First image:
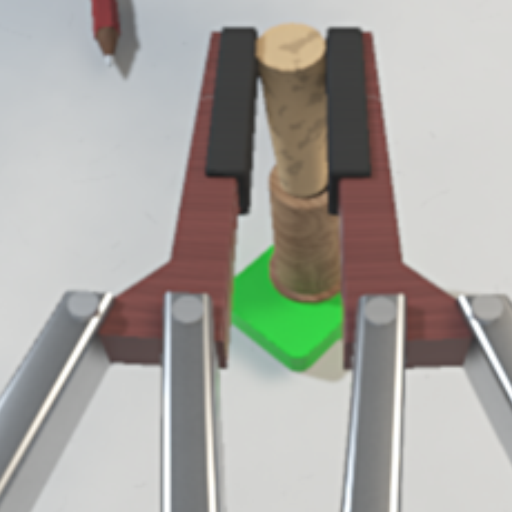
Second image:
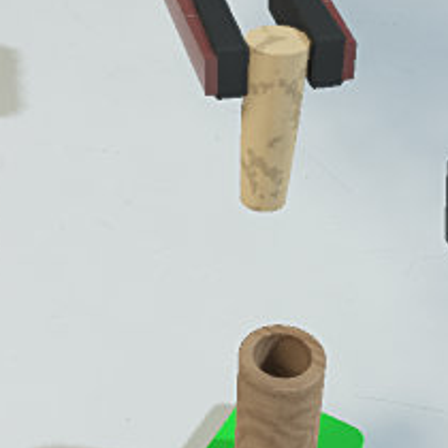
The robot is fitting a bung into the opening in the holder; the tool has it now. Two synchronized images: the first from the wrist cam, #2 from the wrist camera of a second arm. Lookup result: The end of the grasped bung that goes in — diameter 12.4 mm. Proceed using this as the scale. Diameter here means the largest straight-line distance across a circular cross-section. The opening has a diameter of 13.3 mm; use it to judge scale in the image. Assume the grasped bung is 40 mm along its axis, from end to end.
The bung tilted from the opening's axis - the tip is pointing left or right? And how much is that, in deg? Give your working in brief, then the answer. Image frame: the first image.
Tip at (303,178)
30 mm back along its center line: (293,83)
If it were straight, that would be at (299,81)
The difference has a component of 5.8 px left
At about 5.11 px/mm, that's 5.8 / 5.11 = 1.1 mm
Its upper end leans asin(1.1 / 30) = 2° that way, so its tip points right
Answer: 2° right

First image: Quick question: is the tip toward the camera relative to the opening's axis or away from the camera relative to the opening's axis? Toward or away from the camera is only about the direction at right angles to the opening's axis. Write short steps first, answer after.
The first image: tip at (303,178), opening at (306,179)
The second image: tip at (262,198), opening at (282,355)
Let g be the gap along the axis, d the offset away from the first image's camera, and s the offset to the right in the first image
s ≈ -0.6 mm
In the first image it looks 0.2 mm out along the axis: 0.63 g + 0.77 d = 0.2
In the second image it looks 33.8 mm out along the axis: 0.68 g - 0.68 d - 0.25 s = 33.8
Solving: g = 27.4 mm, d = -22.1 mm
Answer: toward
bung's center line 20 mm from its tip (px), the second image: (269,123)
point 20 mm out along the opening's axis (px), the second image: (287,288)
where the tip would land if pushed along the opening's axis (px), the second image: (258,287)
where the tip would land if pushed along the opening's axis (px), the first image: (306,248)
